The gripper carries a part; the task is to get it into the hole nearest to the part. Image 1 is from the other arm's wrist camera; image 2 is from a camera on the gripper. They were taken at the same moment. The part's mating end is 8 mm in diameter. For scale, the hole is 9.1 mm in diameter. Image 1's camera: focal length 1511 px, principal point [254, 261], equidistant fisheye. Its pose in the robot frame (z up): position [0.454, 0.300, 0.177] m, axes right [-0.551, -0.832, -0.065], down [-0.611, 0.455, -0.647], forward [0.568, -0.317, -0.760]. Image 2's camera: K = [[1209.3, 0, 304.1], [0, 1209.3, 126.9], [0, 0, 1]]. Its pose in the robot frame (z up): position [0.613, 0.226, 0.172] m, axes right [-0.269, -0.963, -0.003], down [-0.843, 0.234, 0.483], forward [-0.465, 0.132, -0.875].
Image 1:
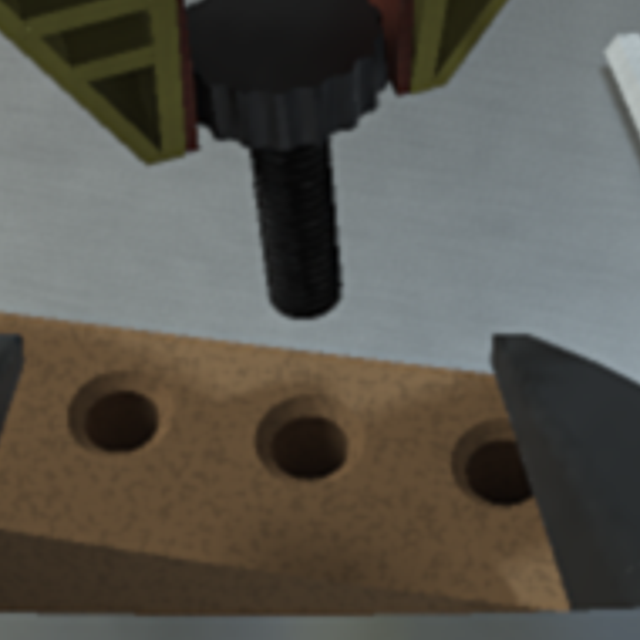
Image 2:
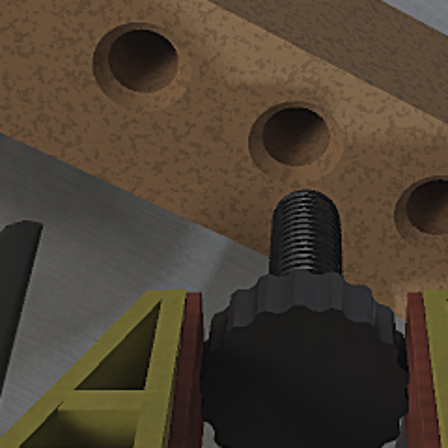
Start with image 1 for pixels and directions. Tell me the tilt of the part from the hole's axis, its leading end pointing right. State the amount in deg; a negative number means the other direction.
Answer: 2
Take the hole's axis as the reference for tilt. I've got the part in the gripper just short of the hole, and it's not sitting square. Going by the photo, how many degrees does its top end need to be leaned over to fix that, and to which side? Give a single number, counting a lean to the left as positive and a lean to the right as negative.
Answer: -2°
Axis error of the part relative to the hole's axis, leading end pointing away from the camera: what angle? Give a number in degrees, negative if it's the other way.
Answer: -5
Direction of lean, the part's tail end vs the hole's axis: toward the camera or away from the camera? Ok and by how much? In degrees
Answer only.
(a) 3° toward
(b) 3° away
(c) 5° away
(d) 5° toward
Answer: c
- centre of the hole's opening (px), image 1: [309, 439]
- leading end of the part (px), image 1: [305, 295]
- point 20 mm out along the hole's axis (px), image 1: [302, 333]
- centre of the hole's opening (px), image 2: [295, 143]
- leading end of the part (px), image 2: [306, 218]
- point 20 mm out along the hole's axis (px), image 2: [294, 227]
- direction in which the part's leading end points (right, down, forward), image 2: [0.01, -0.40, 0.92]
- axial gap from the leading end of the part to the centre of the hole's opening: 22.4 mm
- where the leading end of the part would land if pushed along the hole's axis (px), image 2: [306, 125]
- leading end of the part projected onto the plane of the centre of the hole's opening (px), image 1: [313, 416]
